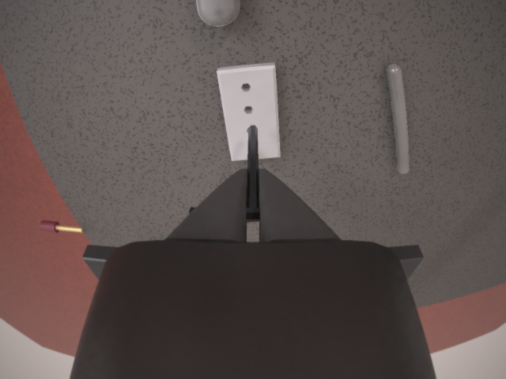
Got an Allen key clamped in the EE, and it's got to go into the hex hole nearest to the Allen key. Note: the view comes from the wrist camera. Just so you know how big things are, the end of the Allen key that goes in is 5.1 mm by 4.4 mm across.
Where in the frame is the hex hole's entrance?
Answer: (248, 110)
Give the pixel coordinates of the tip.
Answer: (252, 128)
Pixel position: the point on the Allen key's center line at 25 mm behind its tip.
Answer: (252, 152)
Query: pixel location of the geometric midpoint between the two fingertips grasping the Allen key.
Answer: (252, 175)
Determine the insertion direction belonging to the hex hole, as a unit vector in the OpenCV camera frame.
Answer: [0.00, -0.65, 0.76]
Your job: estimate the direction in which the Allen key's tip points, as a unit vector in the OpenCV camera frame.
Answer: [0.00, -0.65, 0.76]
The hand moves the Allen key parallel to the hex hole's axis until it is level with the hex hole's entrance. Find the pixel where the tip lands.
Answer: (252, 115)
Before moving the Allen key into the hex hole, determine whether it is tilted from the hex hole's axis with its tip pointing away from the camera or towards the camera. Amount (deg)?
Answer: 0°
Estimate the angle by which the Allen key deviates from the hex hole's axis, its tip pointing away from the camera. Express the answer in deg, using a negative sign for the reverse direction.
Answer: 0
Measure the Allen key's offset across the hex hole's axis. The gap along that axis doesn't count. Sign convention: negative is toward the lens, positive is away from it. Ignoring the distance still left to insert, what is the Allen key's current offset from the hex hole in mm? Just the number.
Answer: 3.9
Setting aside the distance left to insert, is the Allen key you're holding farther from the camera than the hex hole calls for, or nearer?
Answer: Farther
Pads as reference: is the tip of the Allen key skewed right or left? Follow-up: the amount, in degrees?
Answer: 0°
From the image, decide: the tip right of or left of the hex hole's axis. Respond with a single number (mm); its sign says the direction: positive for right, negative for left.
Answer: 2.7
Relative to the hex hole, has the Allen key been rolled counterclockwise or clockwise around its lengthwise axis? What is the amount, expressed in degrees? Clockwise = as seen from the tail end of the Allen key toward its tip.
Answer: Hard to tell from this view: probably between 33° clockwise and 2° clockwise. A closer look or another angle would help.
